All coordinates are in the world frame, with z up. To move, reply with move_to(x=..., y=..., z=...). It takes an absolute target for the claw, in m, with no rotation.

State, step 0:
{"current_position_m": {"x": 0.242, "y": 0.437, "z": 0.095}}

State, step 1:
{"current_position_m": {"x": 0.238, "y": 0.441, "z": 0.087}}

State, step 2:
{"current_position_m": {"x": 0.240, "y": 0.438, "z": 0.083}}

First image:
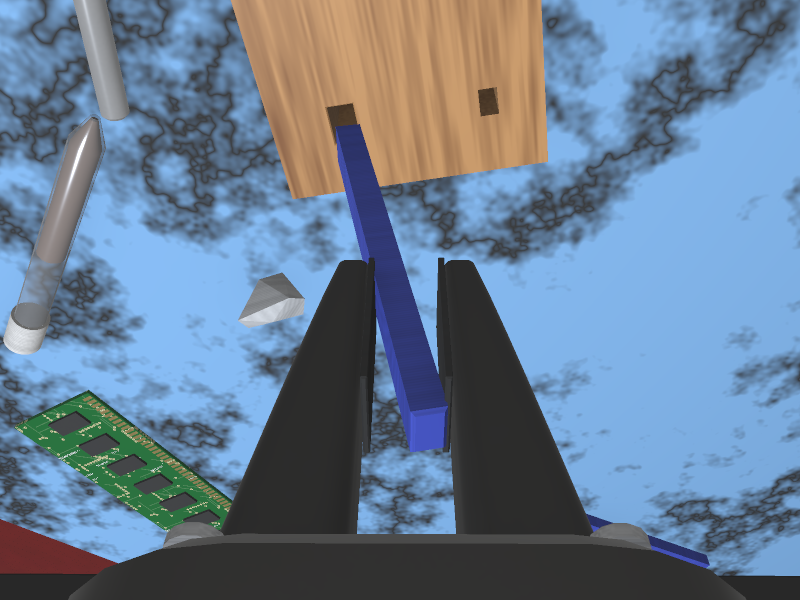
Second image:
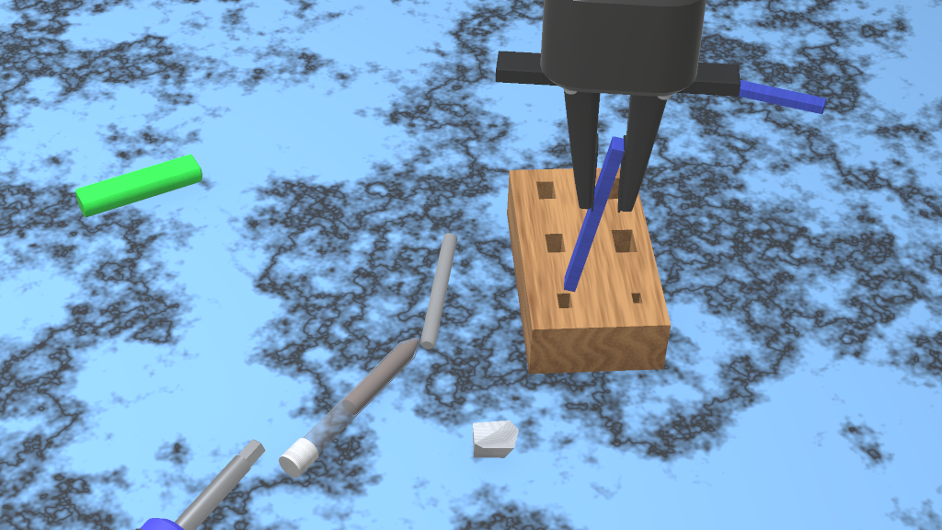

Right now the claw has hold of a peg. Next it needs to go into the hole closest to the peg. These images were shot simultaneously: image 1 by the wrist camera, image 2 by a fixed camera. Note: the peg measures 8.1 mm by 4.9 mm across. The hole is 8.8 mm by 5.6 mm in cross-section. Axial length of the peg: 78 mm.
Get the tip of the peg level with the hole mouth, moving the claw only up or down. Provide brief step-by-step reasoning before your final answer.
Now at {"x": 0.240, "y": 0.438, "z": 0.083}
Move by {"x": 0.000, "y": 0.000, "z": -0.008}
x: 0.240 + 0.000 = 0.240
y: 0.438 + 0.000 = 0.438
z: 0.083 - 0.008 = 0.075
So: move_to(x=0.240, y=0.438, z=0.075)
